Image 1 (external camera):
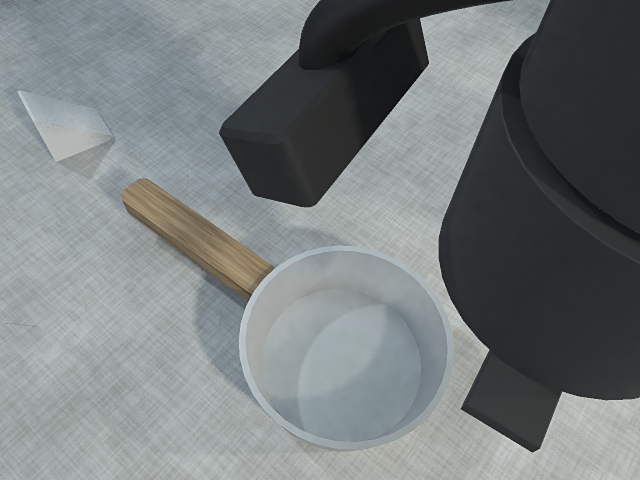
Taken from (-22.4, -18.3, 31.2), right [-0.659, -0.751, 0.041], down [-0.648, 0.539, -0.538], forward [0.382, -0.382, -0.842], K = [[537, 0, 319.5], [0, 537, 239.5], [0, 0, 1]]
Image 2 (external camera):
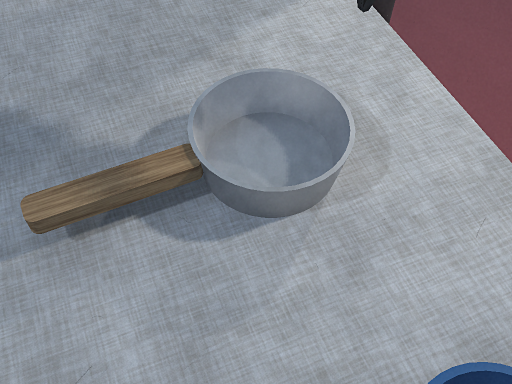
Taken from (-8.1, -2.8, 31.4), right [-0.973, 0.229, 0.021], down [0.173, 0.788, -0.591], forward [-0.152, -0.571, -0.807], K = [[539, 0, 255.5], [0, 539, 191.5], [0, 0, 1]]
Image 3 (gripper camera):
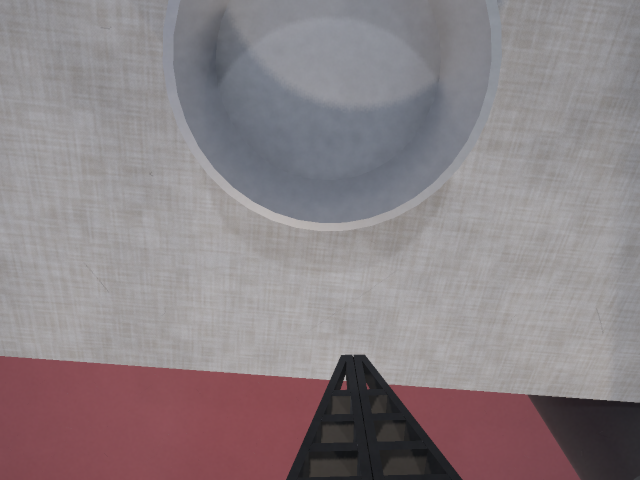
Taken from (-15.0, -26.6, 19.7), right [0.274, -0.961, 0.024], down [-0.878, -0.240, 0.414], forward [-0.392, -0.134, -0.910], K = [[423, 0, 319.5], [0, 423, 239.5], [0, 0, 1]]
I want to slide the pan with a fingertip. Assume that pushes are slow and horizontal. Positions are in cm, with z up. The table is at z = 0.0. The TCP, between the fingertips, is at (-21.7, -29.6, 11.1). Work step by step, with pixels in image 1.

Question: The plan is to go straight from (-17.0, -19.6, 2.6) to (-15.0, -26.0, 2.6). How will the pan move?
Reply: Center of mass: (328, 343)
Path: (244, 464) to (315, 356)
The line of the push goes through the center of mass.
That leaves almost no lever to turn it.
Answer: It slides along with almost no turn.
